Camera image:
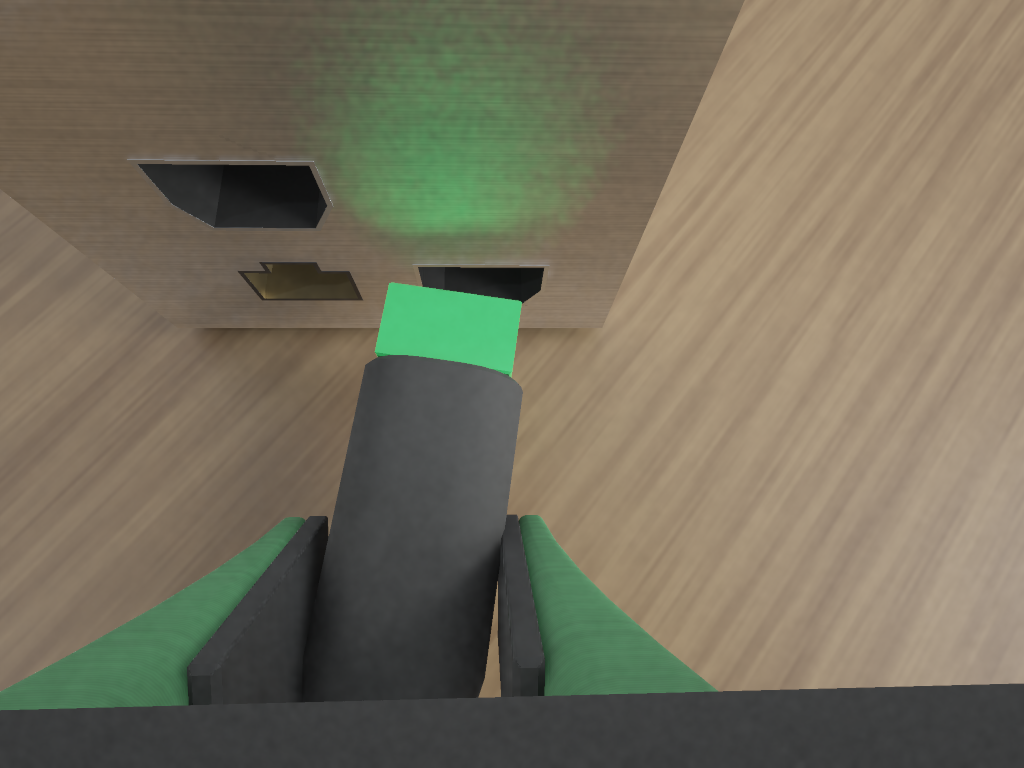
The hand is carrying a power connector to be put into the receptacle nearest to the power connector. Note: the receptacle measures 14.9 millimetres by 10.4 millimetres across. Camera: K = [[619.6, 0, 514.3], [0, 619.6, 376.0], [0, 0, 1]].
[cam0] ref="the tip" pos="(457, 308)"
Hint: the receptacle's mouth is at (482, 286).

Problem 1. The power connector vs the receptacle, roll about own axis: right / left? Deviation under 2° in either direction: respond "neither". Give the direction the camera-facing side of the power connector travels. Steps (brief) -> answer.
Across its tip, its midline runs from (395, 299) to (519, 317)
Matched to the receptacle, that would run from (395, 300) to (519, 317)
So it's rolled about 1° right
So: neither
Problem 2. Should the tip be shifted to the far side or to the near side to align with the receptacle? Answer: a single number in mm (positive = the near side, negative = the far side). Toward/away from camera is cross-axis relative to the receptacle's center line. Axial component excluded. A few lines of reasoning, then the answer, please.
Tip at (457, 308), receptacle at (482, 286)
Gap along the axis ≈ 4.9 mm
Pushed straight in, it lands at (458, 270)
Its miss has a component of 15.3 px to the near side
Scale that way ≈ 3.72 px/mm
Offset = 15.3 / 3.72 = 4.1 mm
So: -4.1
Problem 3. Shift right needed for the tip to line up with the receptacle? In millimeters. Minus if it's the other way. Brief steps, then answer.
Tip at (457, 308), receptacle at (482, 286)
Gap along the axis ≈ 4.9 mm
Pushed straight in, it lands at (458, 270)
Its miss has a component of 24.2 px left
Scale that way ≈ 8.19 px/mm
Offset = 24.2 / 8.19 = 3.0 mm
So: 3.0
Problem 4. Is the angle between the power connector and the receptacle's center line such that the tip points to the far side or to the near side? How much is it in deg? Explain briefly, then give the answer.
If it were straight, the power connector would be seen about 66° from end-on
It's seen about 68° from end-on
Its rear end leans 68 - 66 = 2° to the far side, so its tip points to the near side
So: Near side, 2°
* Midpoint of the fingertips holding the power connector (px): (414, 577)
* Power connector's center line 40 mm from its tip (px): (393, 682)
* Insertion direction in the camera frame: [-0.01, -0.95, 0.31]
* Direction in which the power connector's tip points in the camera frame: [0.13, -0.95, 0.29]
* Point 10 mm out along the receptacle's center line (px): (481, 361)
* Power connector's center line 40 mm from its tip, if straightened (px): (451, 687)
